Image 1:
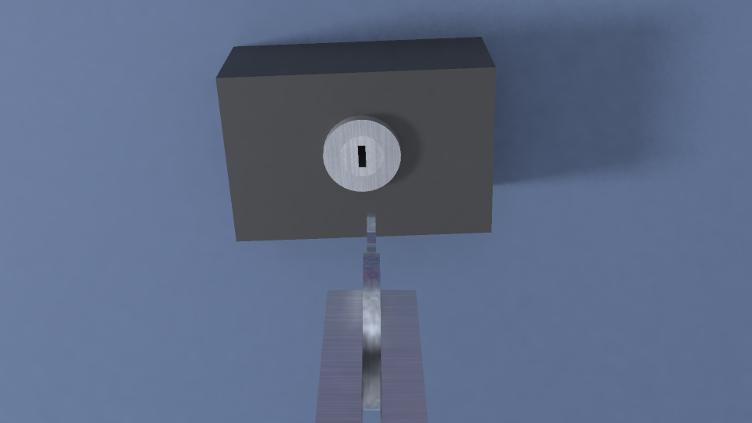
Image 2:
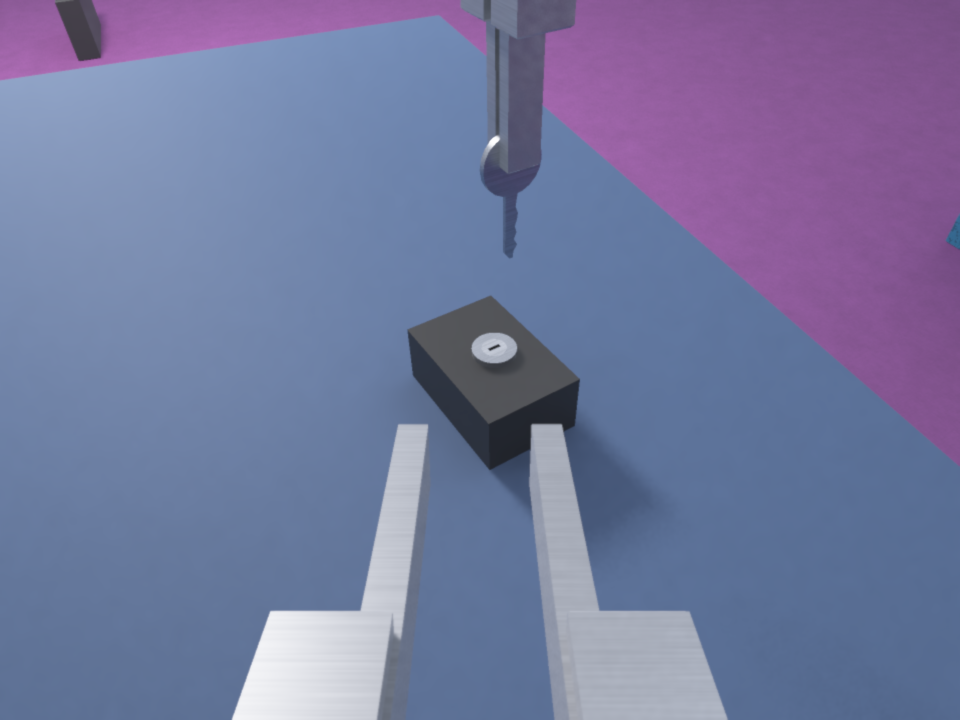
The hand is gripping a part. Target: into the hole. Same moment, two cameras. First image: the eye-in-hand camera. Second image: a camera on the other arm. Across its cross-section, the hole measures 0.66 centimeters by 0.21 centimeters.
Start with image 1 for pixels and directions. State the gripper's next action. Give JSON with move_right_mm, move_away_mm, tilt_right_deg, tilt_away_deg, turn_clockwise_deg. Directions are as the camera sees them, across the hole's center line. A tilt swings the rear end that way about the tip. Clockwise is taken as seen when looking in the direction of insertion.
{"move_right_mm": -2.5, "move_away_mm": 7.0, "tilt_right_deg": 0, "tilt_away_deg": 0, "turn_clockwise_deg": -2}
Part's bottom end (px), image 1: (371, 216)
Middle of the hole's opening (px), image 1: (362, 156)
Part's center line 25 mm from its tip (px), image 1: (371, 273)
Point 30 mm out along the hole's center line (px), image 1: (360, 202)
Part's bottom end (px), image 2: (510, 256)
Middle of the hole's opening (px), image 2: (494, 347)
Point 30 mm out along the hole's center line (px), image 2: (493, 298)
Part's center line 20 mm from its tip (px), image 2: (510, 217)
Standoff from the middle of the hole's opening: 52.1 mm
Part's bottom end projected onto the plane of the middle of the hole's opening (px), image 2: (509, 345)
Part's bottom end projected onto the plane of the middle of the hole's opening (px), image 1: (371, 133)
